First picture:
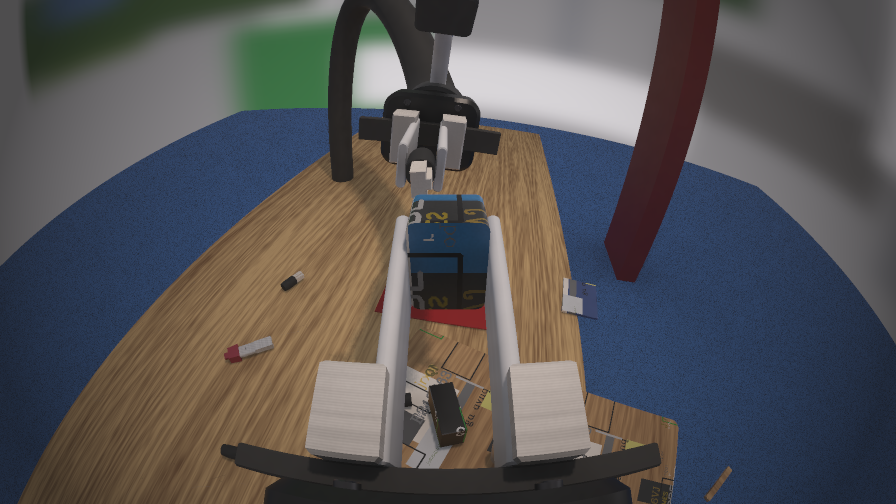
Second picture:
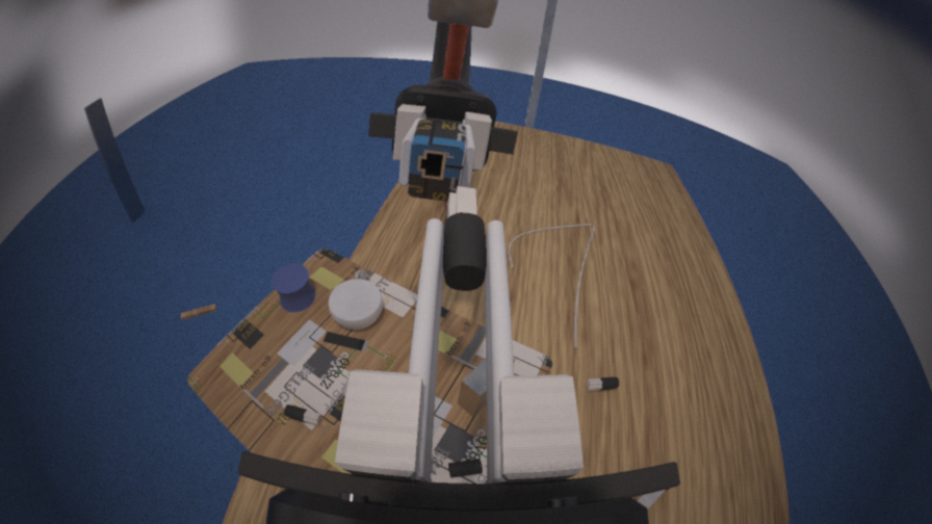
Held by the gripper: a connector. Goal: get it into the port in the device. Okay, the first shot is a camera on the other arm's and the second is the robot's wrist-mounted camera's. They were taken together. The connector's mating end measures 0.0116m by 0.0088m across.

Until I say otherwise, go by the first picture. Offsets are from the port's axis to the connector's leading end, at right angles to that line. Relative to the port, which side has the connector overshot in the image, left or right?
Left
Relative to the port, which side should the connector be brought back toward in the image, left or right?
Right
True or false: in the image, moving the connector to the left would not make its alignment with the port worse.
False
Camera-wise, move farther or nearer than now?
Farther
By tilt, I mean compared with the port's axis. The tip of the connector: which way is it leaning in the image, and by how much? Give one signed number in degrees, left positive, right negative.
-2°
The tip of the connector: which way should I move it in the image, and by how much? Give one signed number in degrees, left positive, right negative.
2°
